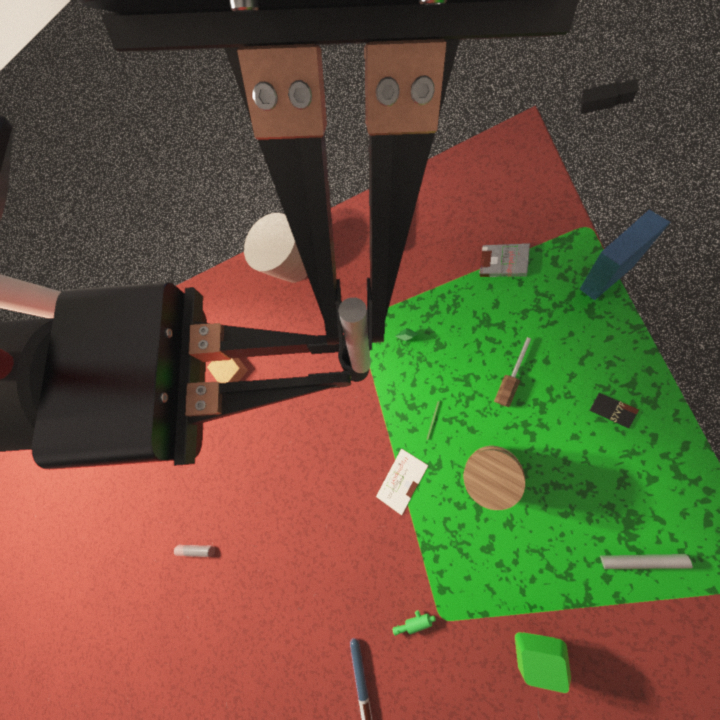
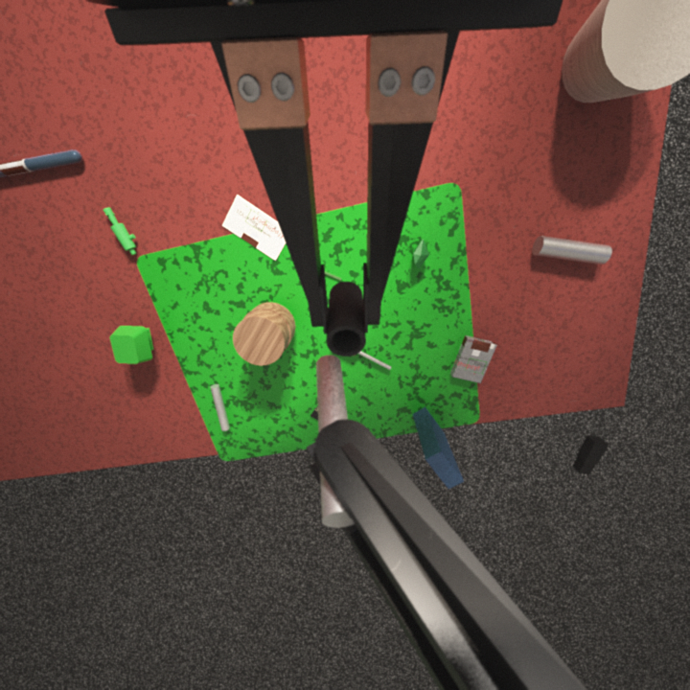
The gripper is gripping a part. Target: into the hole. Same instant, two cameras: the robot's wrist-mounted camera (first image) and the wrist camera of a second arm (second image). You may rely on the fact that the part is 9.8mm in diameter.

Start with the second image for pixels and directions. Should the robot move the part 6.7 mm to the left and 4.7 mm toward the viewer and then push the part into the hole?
No. That move goes the wrong way. Swing the part's rear end 5° to the left, pivoting on its tip. Shift the part 6.7 mm to the right and 4.7 mm toward the viewer. Then push it straight in.
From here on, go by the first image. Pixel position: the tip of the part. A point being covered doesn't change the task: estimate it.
(361, 363)
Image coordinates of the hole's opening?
(352, 355)
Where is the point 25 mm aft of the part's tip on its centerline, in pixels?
(358, 345)
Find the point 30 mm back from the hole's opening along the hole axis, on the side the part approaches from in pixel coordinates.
(348, 338)
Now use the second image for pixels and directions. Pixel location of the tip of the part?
(328, 364)
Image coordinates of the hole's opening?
(346, 342)
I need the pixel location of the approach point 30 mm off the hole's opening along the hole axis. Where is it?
(346, 400)
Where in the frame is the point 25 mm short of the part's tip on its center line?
(332, 415)
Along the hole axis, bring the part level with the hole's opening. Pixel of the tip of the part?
(329, 350)
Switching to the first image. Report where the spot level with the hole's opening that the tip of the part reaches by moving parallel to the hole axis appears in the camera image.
(361, 367)
